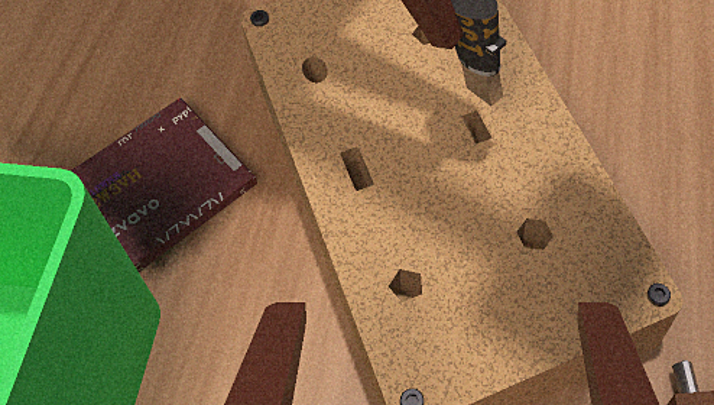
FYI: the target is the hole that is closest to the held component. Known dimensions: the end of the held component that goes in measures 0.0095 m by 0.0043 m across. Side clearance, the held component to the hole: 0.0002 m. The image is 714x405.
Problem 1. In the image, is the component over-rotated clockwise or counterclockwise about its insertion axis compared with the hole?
counterclockwise
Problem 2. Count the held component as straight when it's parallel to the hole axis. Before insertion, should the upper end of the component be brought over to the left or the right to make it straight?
right
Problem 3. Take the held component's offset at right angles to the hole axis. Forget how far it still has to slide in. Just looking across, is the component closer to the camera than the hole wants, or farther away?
closer
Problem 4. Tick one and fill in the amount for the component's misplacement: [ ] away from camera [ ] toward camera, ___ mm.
Toward camera, 2 mm
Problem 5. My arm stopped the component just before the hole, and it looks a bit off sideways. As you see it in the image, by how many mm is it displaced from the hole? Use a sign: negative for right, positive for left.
-1 mm
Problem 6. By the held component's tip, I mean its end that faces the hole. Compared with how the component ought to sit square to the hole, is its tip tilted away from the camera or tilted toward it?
Toward it
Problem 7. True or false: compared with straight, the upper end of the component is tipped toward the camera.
False
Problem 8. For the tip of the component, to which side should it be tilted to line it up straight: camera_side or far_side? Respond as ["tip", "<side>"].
["tip", "far_side"]
